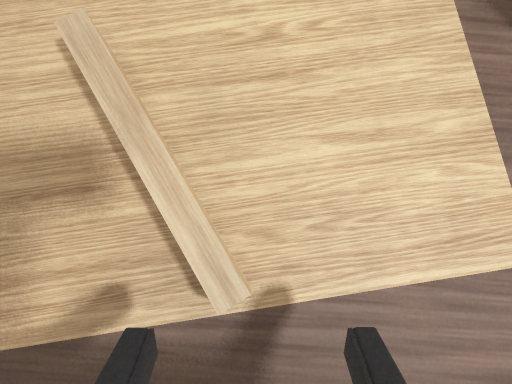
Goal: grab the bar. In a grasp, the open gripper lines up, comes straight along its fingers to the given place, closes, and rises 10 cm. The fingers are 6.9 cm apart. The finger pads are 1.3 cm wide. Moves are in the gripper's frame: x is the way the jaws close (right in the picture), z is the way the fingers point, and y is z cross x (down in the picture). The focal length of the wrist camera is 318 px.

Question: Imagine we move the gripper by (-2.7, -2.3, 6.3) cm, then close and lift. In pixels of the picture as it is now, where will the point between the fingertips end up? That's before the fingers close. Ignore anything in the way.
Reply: (198, 206)

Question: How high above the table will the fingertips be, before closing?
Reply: 1.2 cm

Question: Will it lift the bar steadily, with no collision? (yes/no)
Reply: yes
